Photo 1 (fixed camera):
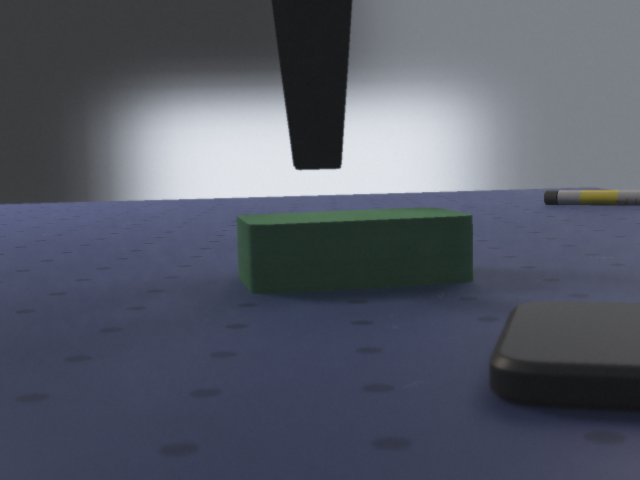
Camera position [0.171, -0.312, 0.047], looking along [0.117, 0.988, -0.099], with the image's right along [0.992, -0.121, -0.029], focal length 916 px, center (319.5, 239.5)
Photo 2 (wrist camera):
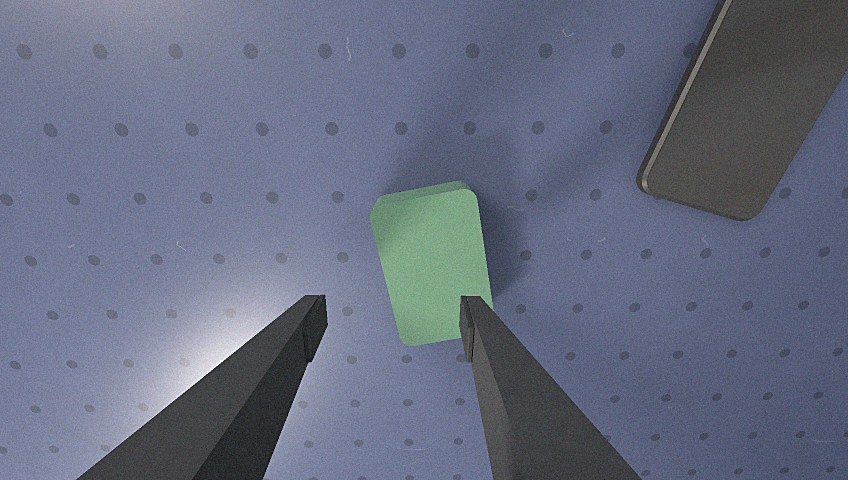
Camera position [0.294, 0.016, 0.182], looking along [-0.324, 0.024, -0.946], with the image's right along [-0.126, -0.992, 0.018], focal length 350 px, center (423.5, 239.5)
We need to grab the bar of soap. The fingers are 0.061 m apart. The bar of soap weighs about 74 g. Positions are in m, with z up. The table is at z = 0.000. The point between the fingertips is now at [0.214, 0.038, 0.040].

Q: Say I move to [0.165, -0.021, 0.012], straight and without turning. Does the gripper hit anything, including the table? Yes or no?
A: Yes
